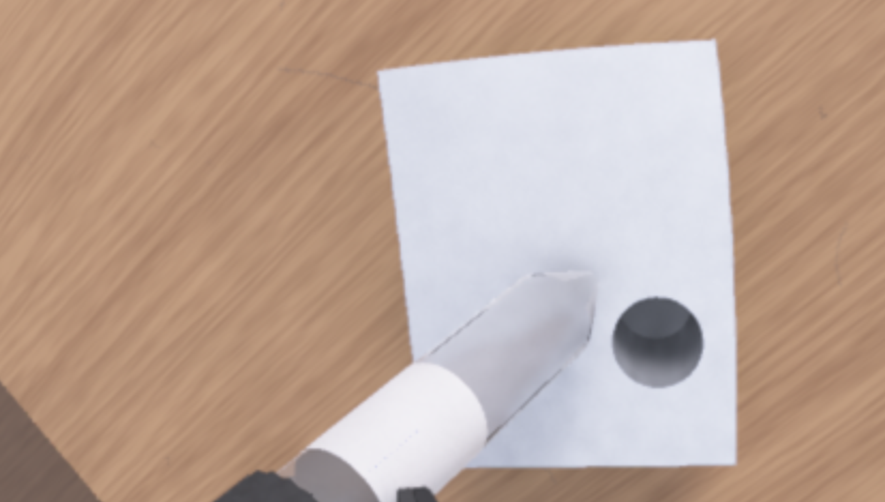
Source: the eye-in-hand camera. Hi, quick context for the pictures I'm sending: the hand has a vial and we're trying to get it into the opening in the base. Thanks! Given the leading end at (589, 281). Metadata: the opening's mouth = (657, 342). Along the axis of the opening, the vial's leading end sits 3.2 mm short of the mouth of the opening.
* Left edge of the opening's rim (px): (612, 337)
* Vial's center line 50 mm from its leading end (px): (413, 436)
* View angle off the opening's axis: 13.2 degrees
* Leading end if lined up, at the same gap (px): (658, 347)
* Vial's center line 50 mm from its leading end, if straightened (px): (567, 351)
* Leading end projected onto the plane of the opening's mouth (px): (590, 278)
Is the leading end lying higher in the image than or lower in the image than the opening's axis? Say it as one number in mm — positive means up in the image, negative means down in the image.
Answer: 10
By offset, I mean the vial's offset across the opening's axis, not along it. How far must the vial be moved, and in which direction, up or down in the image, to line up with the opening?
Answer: 10 mm down
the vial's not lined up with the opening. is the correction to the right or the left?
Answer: to the right
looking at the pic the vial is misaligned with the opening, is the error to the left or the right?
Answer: to the left
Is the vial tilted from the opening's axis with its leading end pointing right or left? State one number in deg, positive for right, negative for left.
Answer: 23.7
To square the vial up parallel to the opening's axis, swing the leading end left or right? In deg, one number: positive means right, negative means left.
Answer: -23.7
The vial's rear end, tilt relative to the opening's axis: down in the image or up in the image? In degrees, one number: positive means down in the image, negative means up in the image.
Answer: 18.4
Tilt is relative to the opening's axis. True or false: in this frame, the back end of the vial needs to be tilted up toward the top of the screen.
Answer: True
